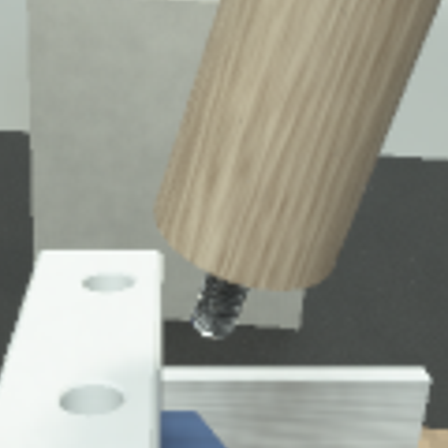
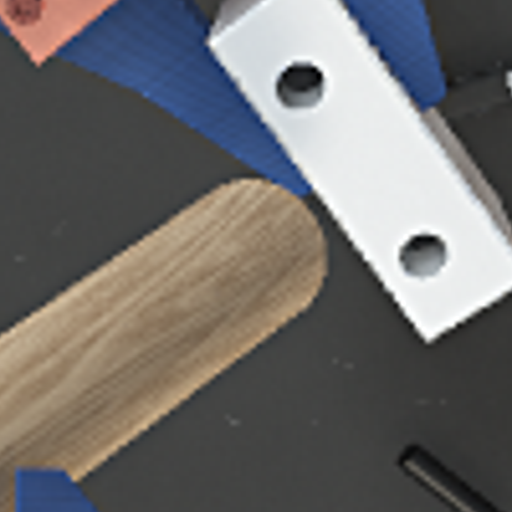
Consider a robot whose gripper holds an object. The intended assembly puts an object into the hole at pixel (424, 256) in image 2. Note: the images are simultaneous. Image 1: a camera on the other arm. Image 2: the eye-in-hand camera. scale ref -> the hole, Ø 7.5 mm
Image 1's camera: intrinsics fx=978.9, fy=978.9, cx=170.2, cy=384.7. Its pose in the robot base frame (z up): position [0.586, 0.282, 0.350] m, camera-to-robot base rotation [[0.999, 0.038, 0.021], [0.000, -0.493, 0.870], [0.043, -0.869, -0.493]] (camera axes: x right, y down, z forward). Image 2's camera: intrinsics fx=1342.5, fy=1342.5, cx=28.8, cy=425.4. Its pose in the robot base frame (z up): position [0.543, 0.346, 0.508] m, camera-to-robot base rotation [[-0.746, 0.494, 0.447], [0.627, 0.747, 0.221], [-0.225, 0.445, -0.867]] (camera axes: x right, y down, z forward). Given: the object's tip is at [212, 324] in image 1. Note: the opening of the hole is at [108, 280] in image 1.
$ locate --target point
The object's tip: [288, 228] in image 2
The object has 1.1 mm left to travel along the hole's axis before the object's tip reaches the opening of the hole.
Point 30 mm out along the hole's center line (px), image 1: [101, 70]
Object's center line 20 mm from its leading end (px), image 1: [258, 195]
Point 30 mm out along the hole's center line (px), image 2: [439, 323]
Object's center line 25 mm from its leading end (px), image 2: [229, 271]
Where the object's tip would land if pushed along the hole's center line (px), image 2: [288, 226]
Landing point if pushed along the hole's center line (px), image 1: [211, 331]
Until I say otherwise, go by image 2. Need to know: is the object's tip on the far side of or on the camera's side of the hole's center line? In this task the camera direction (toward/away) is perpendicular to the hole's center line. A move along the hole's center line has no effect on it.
Camera's side
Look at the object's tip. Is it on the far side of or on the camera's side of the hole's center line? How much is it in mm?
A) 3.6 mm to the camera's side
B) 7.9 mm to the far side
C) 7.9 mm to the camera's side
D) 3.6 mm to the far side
C
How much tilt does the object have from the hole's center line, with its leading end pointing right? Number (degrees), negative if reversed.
19
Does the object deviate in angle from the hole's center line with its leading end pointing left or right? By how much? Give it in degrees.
19 deg right
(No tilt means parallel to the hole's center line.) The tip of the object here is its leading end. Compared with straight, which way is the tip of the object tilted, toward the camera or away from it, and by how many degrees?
Away from the camera, 5°
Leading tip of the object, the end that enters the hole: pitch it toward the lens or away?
Toward the lens
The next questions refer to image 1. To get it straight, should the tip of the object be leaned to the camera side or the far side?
Lean it 13° to the camera side.
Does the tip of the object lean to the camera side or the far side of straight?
It leans to the far side, by 13°.
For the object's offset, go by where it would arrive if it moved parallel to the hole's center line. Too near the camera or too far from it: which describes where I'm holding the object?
Too near the camera.
